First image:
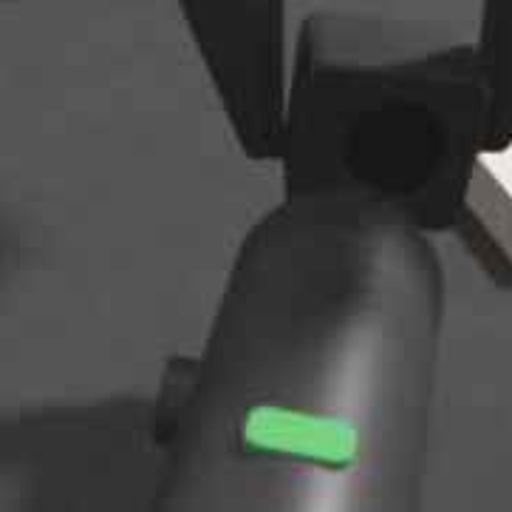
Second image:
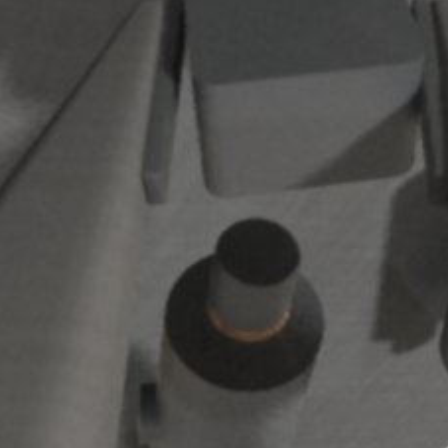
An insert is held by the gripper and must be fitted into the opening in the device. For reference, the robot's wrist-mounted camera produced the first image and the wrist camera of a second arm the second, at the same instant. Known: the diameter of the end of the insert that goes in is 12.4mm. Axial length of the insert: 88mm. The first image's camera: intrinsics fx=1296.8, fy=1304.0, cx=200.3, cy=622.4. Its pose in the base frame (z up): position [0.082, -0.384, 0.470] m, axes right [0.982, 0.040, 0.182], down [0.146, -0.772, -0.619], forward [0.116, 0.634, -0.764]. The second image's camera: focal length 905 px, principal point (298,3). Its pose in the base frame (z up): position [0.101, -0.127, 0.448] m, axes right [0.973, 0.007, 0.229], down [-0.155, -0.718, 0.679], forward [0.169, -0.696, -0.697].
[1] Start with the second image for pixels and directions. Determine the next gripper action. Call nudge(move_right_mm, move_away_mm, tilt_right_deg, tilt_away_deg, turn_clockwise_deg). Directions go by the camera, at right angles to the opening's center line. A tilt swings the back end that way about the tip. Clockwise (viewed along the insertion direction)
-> nudge(7.7, 1.5, 10, 0, 0)
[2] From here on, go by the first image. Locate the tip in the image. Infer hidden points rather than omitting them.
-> (351,225)
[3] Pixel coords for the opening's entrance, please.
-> (395,153)
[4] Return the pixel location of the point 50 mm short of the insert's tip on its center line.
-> (296,468)
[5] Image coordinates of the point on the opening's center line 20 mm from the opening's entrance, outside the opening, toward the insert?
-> (409,223)
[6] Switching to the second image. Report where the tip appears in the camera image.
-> (258,251)
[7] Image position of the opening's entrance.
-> (310,122)
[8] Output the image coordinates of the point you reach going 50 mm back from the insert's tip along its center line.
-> (222,427)
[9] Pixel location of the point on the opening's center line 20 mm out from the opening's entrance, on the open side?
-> (312,222)
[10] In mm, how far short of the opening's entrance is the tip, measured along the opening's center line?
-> 23.8 mm
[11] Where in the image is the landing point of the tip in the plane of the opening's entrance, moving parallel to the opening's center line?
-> (250,134)
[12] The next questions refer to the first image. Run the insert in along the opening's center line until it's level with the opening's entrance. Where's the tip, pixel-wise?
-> (340,141)
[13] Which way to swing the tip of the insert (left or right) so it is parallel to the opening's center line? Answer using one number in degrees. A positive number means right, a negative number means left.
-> -9.5
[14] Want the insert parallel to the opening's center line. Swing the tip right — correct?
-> No
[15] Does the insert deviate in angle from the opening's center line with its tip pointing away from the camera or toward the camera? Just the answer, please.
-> Away
